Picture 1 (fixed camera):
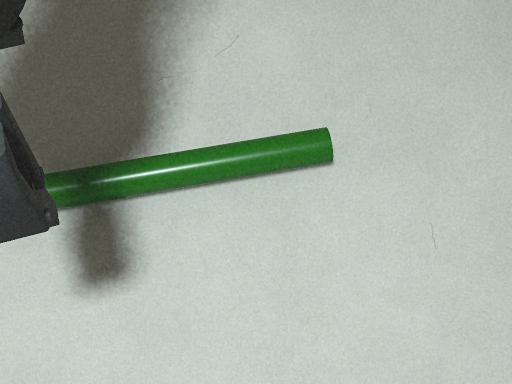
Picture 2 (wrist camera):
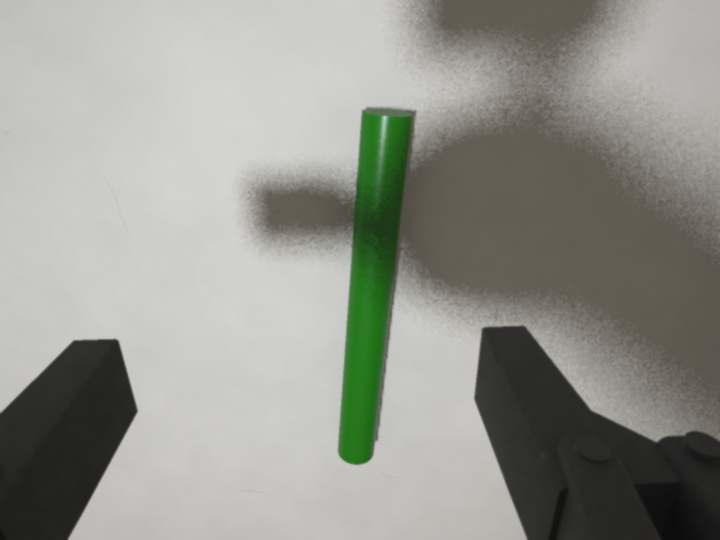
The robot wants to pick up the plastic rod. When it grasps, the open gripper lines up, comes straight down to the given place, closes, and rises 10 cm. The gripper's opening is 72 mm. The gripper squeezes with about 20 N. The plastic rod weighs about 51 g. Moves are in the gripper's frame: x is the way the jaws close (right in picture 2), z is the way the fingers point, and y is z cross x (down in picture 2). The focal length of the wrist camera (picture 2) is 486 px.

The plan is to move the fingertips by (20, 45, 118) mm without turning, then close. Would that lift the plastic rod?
Yes

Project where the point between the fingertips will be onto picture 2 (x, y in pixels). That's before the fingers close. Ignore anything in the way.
(370, 290)

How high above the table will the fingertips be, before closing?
9 mm
